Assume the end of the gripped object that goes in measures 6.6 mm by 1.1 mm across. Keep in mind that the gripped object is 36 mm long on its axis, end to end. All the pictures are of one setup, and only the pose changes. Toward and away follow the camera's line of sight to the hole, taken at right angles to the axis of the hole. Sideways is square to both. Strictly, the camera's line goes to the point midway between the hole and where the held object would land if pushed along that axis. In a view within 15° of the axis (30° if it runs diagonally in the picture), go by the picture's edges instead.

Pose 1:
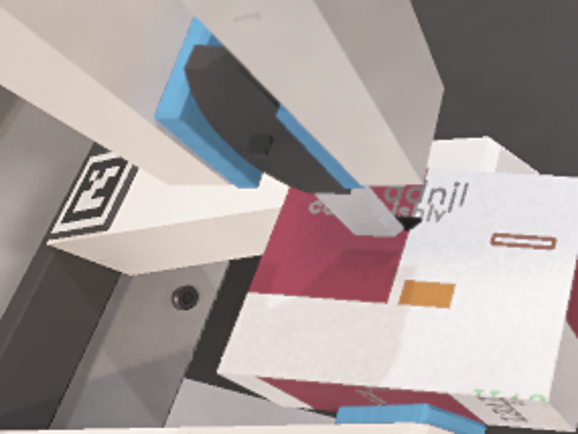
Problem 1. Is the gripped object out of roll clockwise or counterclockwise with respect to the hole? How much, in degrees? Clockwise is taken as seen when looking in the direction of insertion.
2.3 degrees counterclockwise
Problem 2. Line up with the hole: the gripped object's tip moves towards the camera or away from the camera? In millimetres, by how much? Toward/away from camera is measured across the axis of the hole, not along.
1.7 mm away
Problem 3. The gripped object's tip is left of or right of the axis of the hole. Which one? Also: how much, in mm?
2.0 mm left

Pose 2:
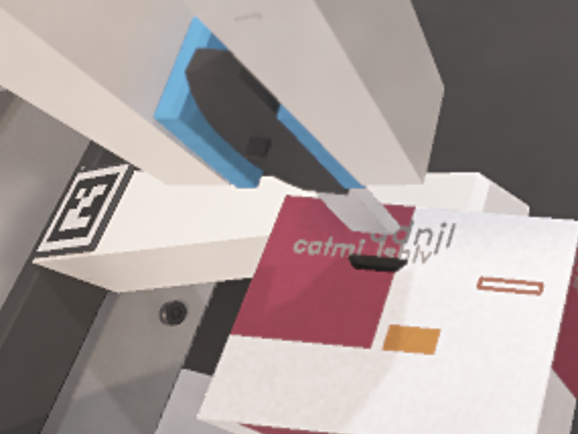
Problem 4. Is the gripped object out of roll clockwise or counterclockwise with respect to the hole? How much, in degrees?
0.8 degrees clockwise
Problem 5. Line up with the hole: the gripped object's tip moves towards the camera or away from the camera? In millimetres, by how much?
1.4 mm towards
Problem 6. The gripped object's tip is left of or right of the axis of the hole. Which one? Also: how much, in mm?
2.4 mm right

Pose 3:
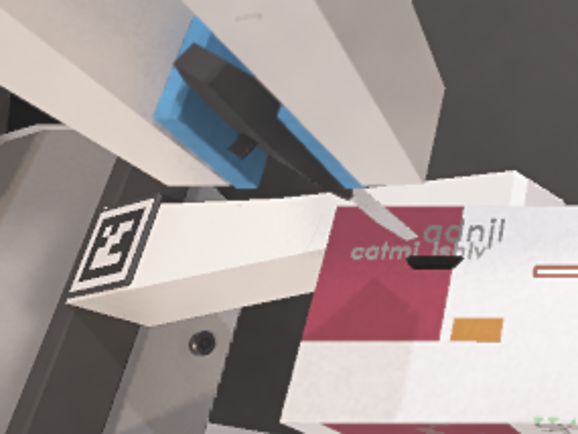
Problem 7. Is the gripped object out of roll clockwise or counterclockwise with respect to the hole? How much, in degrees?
30.4 degrees clockwise
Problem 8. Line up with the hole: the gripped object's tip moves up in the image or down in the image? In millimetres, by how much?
0.7 mm down
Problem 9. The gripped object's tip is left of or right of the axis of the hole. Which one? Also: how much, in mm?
1.6 mm left

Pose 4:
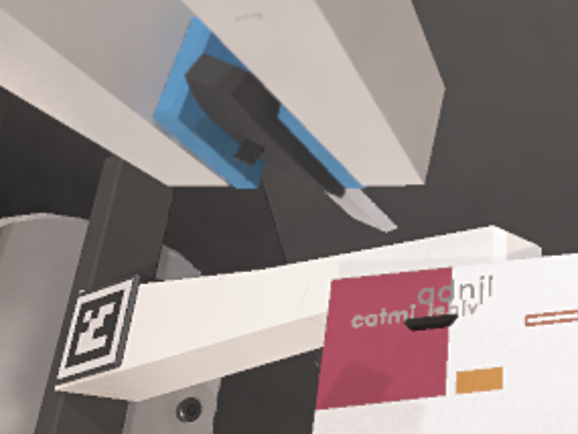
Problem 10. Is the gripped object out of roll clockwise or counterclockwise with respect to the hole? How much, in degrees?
29.2 degrees clockwise
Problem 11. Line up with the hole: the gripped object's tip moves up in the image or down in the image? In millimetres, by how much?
5.8 mm down

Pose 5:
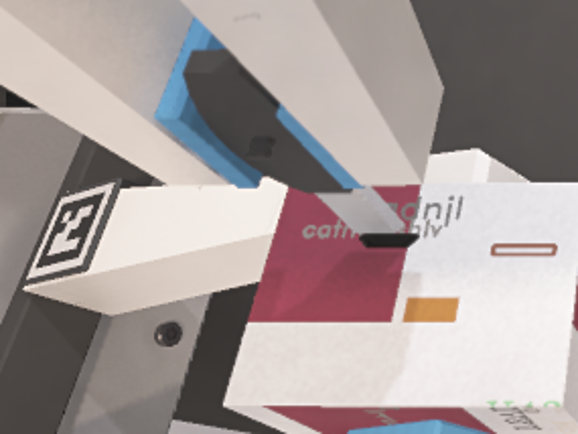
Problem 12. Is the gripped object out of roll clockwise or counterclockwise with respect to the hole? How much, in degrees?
0.0 degrees
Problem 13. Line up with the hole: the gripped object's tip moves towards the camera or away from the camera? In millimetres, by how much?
0.0 mm
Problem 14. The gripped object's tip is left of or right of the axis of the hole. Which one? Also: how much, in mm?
0.0 mm

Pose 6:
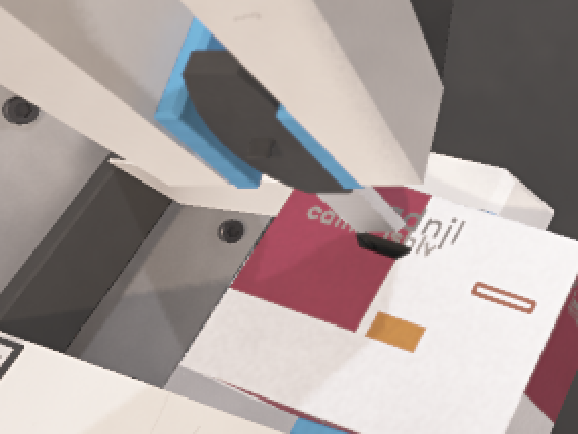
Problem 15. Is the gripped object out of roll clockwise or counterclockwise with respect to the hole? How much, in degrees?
18.1 degrees counterclockwise
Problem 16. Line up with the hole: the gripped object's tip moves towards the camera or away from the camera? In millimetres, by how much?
1.1 mm towards
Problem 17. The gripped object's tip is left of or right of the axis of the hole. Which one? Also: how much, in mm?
1.1 mm right

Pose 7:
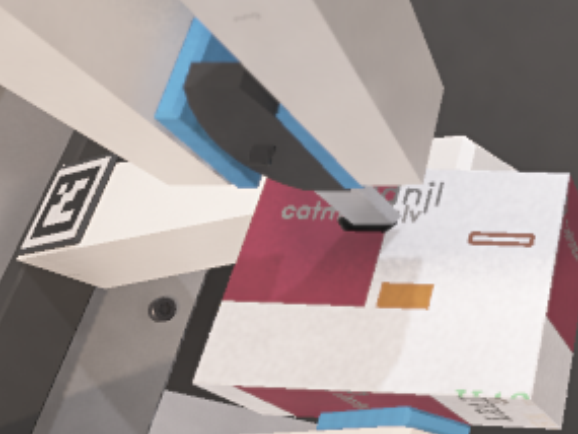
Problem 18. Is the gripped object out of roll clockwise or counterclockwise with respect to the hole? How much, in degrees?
2.4 degrees counterclockwise
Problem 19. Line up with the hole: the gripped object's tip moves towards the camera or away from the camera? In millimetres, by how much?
1.4 mm away
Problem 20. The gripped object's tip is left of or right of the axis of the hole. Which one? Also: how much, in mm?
0.9 mm right

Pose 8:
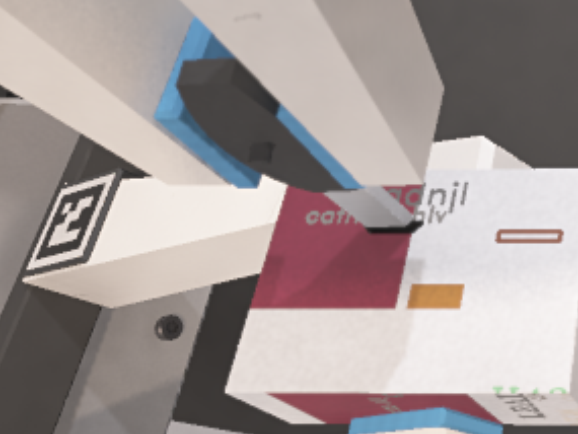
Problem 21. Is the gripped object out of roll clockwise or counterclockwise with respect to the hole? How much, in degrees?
1.5 degrees counterclockwise
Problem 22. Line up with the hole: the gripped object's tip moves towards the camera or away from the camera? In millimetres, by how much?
0.1 mm away
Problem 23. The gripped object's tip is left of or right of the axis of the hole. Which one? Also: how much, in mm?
0.1 mm left
